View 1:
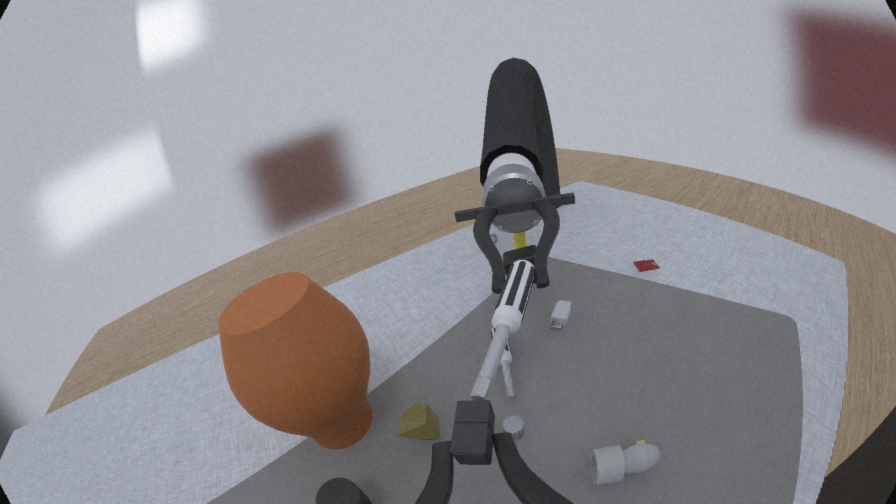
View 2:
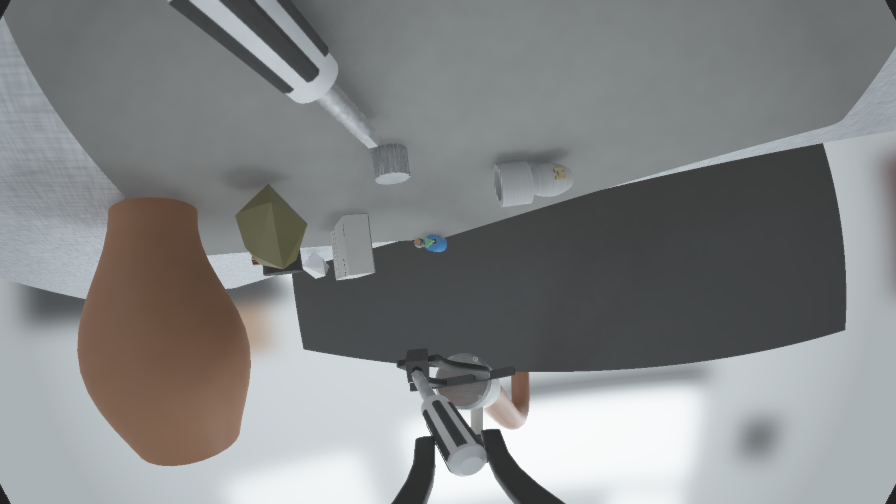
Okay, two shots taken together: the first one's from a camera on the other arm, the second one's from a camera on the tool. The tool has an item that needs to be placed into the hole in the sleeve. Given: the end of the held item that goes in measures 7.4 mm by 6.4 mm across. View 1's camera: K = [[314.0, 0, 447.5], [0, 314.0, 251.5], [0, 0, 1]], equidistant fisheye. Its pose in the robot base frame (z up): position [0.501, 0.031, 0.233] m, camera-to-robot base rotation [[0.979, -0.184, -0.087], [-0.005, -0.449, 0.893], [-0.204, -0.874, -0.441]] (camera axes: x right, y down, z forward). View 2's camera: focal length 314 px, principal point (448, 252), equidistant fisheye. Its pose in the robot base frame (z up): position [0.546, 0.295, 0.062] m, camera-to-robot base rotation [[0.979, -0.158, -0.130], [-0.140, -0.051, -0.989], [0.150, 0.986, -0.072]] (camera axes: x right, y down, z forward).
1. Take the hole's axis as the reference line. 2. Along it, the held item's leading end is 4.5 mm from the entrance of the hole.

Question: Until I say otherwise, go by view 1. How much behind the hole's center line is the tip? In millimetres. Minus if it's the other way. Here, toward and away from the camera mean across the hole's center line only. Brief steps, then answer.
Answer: View 1: tip at (477, 399), hole at (476, 408)
View 2: tip at (416, 374), hole at (417, 371)
Let g be the gap along the axis, d the offset away from view 1's camera, and s the offset to the right in view 1
s ≈ 0.0 mm
In view 1 it looks 4.1 mm out along the axis: 0.89 g - 0.45 d = 4.1
In view 2 it looks 2.0 mm out along the axis: 0.4 g - 0.81 d - 0.42 s = 2.0
Solving: g = 4.5 mm, d = -0.3 mm
Answer: -0.3
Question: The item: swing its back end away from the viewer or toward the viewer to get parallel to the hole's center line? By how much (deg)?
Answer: away, 3°
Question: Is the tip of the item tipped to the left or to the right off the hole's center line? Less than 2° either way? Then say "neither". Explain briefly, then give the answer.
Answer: Tip at (477, 399)
50 mm back along its center line: (507, 317)
If it were straight, that would be at (484, 317)
The difference has a component of 22.8 px to the right
At about 1.87 px/mm, that's 22.8 / 1.87 = 12.2 mm
Its back end leans asin(12.2 / 50) = 14° that way, so its tip points to the left
Answer: left
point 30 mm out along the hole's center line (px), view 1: (481, 353)
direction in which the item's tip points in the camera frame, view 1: [-0.37, 0.58, -0.72]
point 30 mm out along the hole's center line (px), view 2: (414, 393)
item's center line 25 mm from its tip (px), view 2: (426, 391)
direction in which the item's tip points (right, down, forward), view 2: [-0.29, 0.00, 0.96]
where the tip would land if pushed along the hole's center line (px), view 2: (417, 372)
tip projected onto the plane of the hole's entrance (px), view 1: (476, 408)
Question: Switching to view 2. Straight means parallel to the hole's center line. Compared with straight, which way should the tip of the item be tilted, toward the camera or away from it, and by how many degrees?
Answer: Toward the camera, 4°
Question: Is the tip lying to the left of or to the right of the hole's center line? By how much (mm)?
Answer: right, 0.1 mm
